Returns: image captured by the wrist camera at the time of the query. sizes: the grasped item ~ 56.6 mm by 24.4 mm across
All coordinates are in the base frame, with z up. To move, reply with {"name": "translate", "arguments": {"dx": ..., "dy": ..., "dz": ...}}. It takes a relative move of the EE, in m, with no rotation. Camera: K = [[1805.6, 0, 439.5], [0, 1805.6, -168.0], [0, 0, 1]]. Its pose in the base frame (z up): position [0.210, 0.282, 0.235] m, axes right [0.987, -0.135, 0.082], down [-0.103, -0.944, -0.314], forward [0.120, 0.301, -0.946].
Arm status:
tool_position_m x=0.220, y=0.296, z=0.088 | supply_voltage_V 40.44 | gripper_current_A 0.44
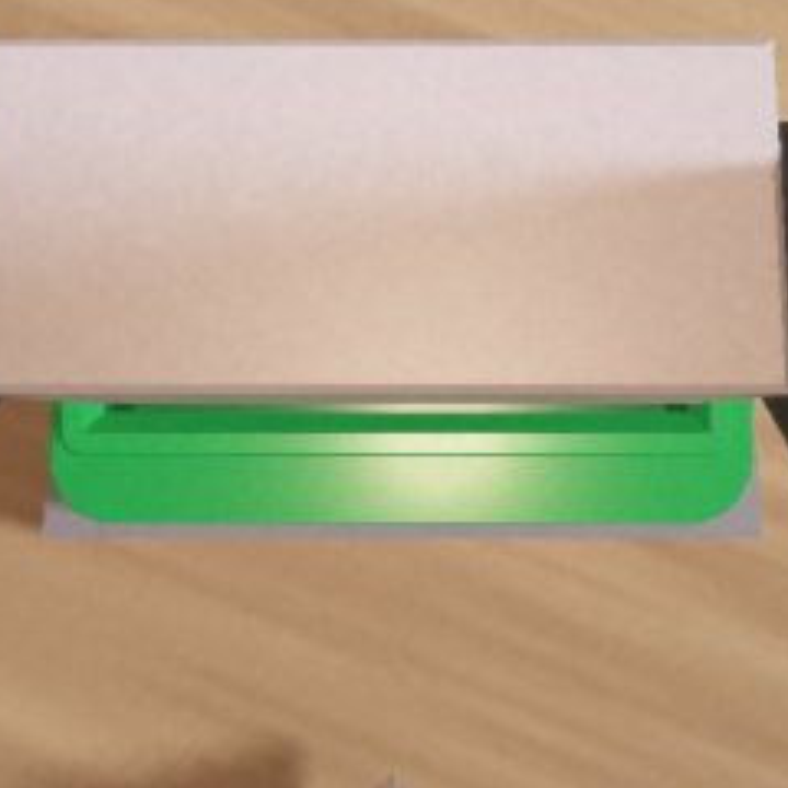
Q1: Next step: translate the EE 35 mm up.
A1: {"name": "translate", "arguments": {"dx": 0.000, "dy": 0.000, "dz": 0.035}}

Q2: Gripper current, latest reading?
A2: 0.44 A

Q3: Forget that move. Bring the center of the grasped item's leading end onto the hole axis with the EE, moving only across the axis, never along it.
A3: {"name": "translate", "arguments": {"dx": 0.000, "dy": 0.000, "dz": 0.000}}
